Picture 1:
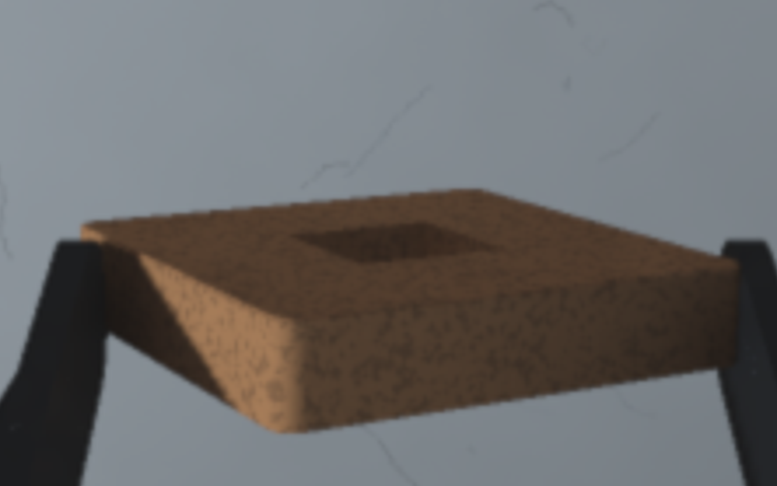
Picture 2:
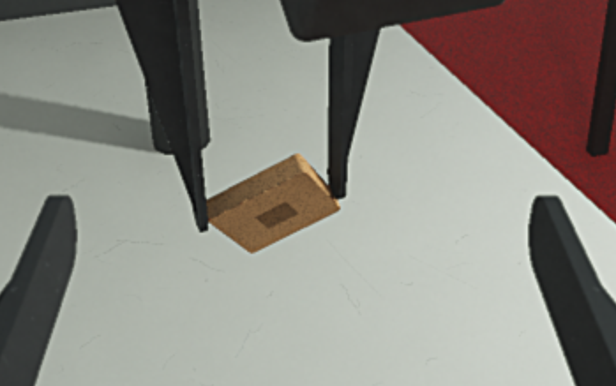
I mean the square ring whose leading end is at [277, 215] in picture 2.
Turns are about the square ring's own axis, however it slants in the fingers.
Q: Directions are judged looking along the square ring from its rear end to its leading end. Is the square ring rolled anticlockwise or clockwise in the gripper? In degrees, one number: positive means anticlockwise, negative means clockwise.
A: -29
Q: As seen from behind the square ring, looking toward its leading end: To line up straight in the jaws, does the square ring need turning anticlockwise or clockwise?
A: Anticlockwise
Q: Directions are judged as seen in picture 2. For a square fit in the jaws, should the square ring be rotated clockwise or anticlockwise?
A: Clockwise
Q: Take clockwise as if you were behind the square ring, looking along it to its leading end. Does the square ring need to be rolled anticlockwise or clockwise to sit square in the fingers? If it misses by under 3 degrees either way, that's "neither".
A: Anticlockwise
